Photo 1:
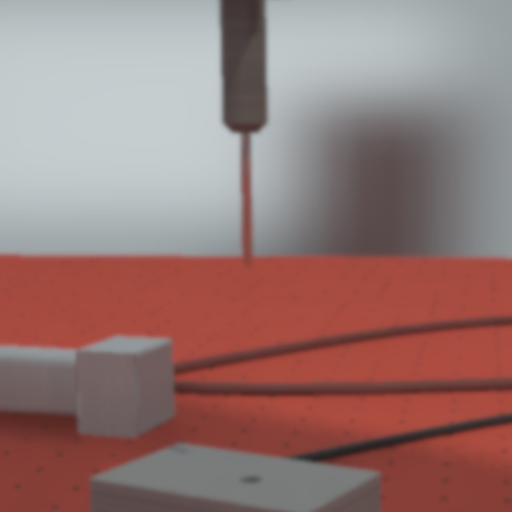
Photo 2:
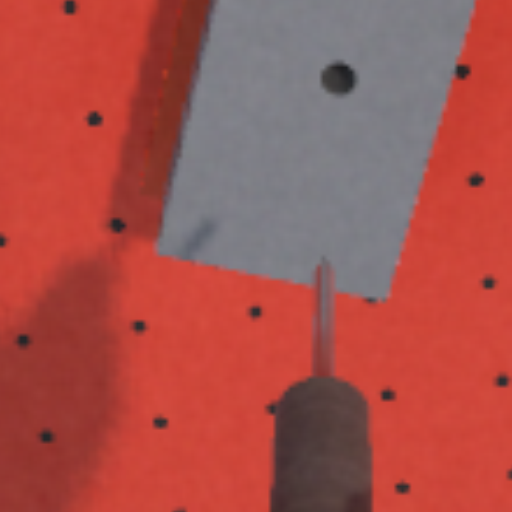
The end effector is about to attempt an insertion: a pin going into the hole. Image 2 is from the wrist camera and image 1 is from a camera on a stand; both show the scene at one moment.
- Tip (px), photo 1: (248, 269)
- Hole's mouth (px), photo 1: (250, 479)
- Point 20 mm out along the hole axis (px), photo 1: (248, 384)
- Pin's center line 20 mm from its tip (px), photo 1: (246, 168)
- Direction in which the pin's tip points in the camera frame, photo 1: [0.00, 0.98, 0.17]
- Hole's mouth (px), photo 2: (338, 79)
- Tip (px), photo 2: (324, 258)
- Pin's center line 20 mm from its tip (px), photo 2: (323, 363)
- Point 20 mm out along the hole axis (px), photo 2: (338, 154)
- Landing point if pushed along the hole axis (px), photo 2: (326, 81)
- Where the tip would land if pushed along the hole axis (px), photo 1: (252, 477)

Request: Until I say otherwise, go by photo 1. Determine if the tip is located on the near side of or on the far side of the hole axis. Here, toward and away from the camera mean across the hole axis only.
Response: Far side

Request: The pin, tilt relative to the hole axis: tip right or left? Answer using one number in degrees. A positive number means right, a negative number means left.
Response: 0

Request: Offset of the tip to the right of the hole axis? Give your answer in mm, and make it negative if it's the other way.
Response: 0
